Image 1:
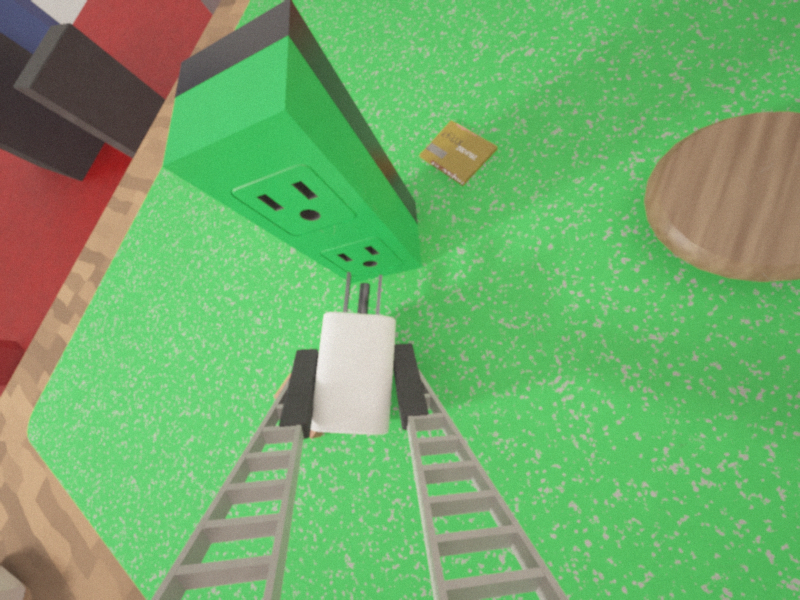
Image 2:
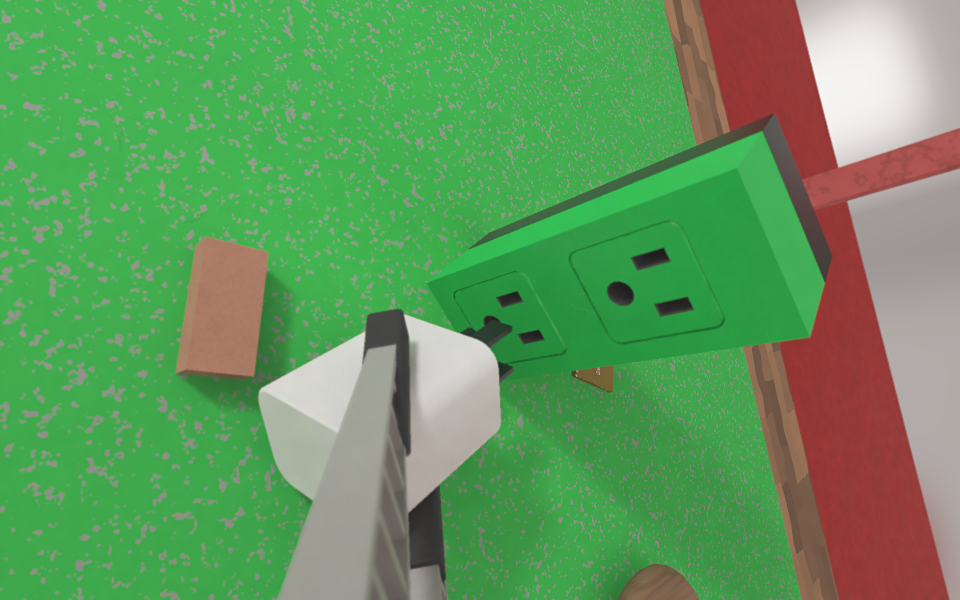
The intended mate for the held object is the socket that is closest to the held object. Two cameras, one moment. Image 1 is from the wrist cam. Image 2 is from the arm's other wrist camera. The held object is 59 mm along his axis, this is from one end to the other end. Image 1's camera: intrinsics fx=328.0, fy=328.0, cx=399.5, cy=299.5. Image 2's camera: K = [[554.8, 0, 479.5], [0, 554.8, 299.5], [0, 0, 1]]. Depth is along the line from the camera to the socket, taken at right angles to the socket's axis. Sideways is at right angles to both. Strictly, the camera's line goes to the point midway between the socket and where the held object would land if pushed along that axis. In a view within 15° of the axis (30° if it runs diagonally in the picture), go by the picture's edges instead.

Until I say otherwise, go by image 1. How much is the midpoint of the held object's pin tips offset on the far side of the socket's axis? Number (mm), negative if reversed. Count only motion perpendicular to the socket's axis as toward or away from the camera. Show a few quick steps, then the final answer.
Image 1: tip at (365, 279), socket at (363, 258)
Image 2: tip at (489, 340), socket at (507, 321)
Let g be the gap along the axis, d the offset away from image 1's camera, and s the offset to the right in image 1
s ≈ 0.1 mm
In image 1 it looks 8.6 mm out along the axis: 0.9 g + 0.44 d = 8.6
In image 2 it looks 0.0 mm across the axis (right is positive): -0.76 d + 0.65 s = 0.0
Solving: g = 9.5 mm, d = 0.1 mm
Final answer: 0.1

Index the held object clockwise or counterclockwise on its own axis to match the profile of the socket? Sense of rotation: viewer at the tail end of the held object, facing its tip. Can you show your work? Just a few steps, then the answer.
Across its tip, its midline runs from (348, 277) to (381, 280)
Matched to the socket, that would run from (350, 280) to (380, 278)
So it's rolled about 27° clockwise
Final answer: counterclockwise

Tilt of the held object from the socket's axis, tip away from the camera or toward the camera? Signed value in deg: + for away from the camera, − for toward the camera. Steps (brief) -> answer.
If it were straight, the held object would be seen about 68° from end-on
It's seen about 72° from end-on
Its tail end leans 72 - 68 = 4° away from the camera, so its tip points toward the camera
Final answer: -4

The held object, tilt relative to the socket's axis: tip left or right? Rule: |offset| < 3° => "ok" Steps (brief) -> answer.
Tip at (365, 279)
50 mm back along its center line: (353, 402)
If it were straight, that would be at (370, 402)
The difference has a component of 17.2 px left
At about 2.65 px/mm, that's 17.2 / 2.65 = 6.5 mm
Its tail end leans asin(6.5 / 50) = 7° that way, so its tip points right
Final answer: right
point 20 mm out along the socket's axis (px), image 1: (365, 302)
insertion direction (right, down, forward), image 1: [-0.07, -0.95, 0.32]
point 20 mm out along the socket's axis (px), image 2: (468, 361)
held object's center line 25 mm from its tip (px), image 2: (428, 383)
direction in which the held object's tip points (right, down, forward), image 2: [0.61, -0.38, 0.69]
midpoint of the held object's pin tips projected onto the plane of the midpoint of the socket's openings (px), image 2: (507, 321)
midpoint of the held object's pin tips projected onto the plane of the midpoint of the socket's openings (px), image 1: (364, 259)
